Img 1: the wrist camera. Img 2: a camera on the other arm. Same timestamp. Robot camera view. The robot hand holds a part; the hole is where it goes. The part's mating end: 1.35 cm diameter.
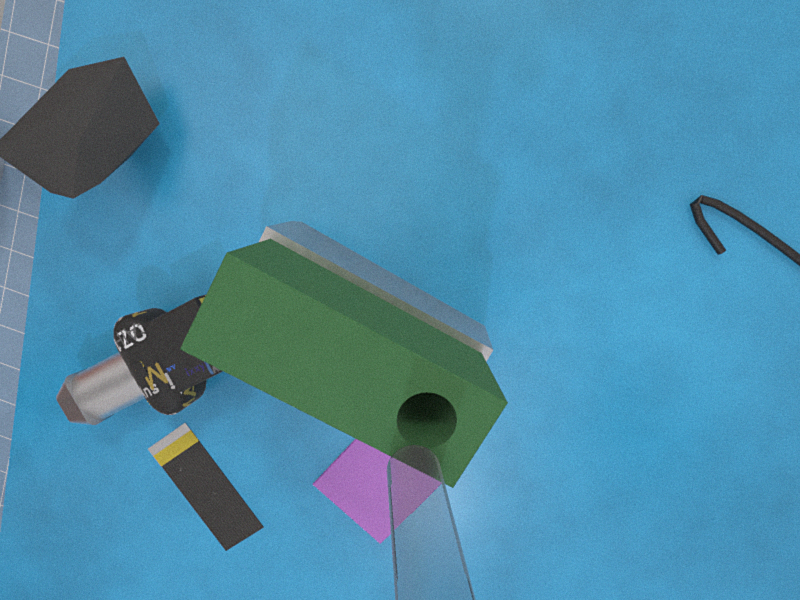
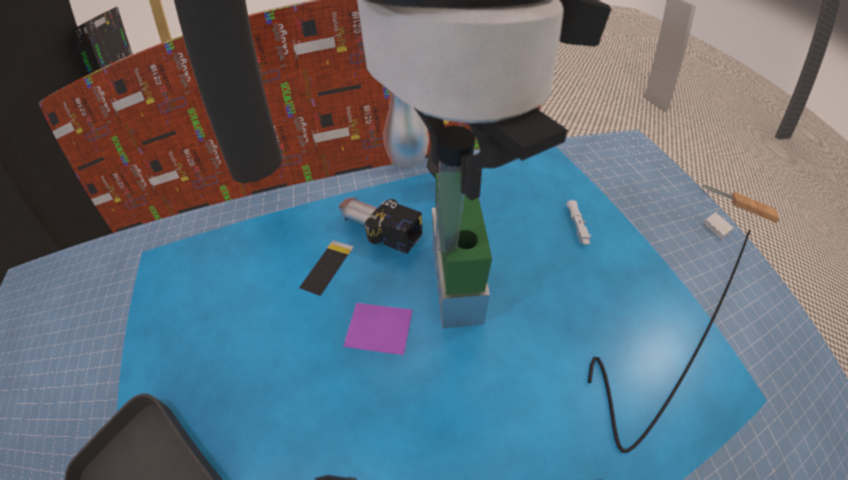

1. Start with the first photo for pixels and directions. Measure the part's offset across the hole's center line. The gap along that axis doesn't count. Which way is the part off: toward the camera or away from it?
Away from the camera, 12.2 mm.
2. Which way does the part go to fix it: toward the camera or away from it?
Toward the camera, 12.2 mm.
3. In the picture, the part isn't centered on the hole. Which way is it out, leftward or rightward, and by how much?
Leftward, 4.3 mm
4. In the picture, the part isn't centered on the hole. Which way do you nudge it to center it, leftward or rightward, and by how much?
Rightward, 4.3 mm
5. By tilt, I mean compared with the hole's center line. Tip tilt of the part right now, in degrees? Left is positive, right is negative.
+3.5°
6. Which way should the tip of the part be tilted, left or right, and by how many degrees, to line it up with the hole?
Right, 3.5 degrees
